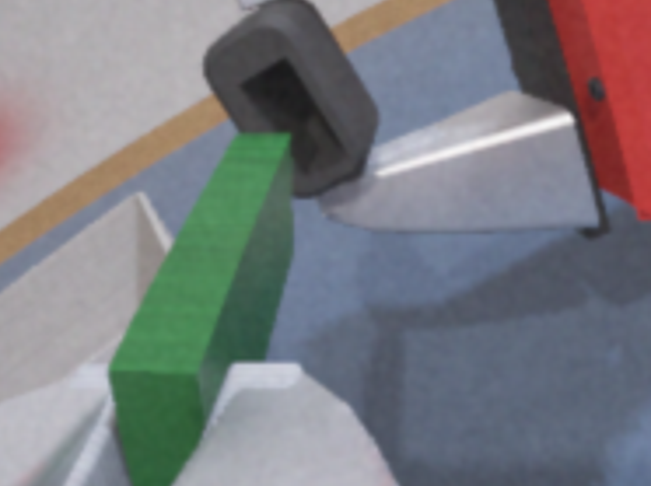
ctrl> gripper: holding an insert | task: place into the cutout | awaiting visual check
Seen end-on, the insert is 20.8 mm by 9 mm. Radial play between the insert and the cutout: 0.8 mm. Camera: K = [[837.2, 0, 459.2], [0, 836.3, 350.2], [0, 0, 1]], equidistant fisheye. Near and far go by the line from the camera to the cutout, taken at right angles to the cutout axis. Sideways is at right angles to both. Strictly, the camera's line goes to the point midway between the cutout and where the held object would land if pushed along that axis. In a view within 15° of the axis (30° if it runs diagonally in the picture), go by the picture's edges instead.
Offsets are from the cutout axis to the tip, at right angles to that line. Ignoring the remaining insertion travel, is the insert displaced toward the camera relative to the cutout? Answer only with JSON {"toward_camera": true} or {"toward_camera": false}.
{"toward_camera": false}
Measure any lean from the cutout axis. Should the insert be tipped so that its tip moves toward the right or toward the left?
Its tip should move toward the right.
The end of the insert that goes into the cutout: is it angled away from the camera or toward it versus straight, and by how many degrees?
Away from the camera, 2°
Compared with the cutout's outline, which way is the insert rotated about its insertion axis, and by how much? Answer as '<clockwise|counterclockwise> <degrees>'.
clockwise 31
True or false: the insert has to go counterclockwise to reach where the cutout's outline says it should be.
True.
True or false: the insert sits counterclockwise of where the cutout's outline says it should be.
False.
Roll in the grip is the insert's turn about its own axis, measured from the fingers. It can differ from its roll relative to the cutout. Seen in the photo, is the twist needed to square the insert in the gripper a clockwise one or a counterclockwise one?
It's a counterclockwise twist.
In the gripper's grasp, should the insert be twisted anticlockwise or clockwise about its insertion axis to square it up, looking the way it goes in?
Anticlockwise
